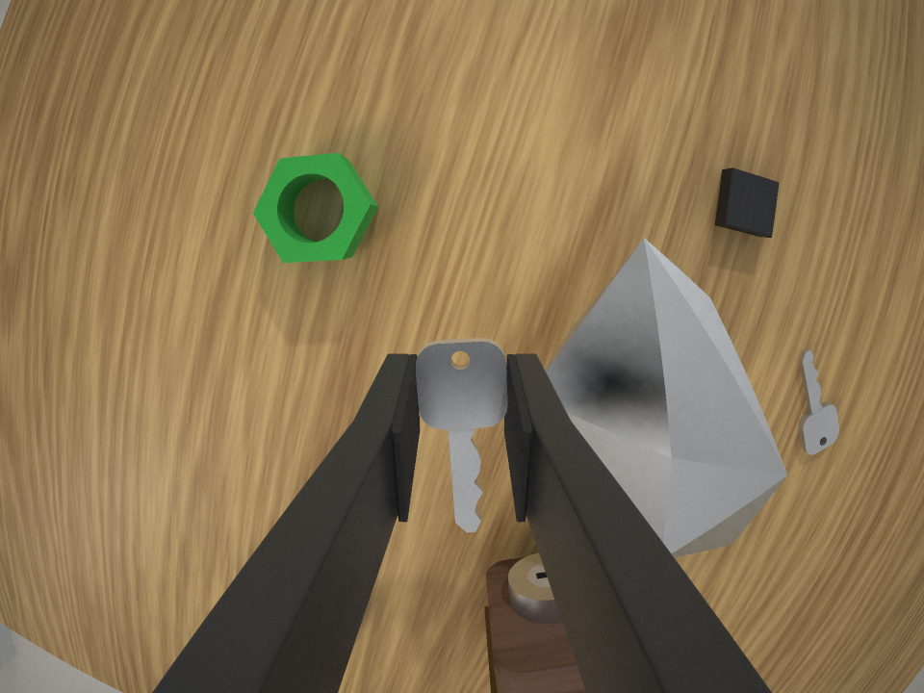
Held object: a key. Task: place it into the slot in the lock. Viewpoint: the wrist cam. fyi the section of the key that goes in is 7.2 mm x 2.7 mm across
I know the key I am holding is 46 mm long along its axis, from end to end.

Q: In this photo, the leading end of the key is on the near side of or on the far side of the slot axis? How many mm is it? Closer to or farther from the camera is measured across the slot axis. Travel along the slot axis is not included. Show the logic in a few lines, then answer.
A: Tip at (471, 529), slot at (548, 574)
Gap along the axis ≈ 38.5 mm
Pushed straight in, it lands at (486, 641)
Its miss has a component of 60.1 px to the near side
Scale that way ≈ 2.13 px/mm
Offset = 60.1 / 2.13 = 28.2 mm
Answer: 28.2 mm to the near side

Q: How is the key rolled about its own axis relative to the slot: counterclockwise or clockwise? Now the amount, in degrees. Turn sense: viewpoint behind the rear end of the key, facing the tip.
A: 1° clockwise

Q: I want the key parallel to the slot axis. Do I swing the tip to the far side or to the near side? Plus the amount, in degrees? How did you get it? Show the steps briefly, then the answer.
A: If it were straight, the key would be seen about 58° from end-on
It's seen about 58° from end-on
Its rear end leans 58 - 58 = 0°
Answer: 0°

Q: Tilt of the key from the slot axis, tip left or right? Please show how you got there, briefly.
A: Tip at (471, 529)
30 mm back along its center line: (463, 413)
If it were straight, that would be at (455, 414)
The difference has a component of 8.5 px right
At about 4.55 px/mm, that's 8.5 / 4.55 = 1.9 mm
Its rear end leans asin(1.9 / 30) = 4° that way, so its tip points left
Answer: left

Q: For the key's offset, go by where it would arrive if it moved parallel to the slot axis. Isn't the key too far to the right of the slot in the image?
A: No

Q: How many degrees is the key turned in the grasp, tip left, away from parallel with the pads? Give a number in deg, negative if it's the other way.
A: -3

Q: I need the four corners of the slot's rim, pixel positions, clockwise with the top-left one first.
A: (535, 573), (558, 569), (560, 575), (537, 579)

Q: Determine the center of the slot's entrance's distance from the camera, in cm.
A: 17.4 cm

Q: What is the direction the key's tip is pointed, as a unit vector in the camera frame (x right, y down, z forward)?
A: [0.06, 0.97, 0.22]
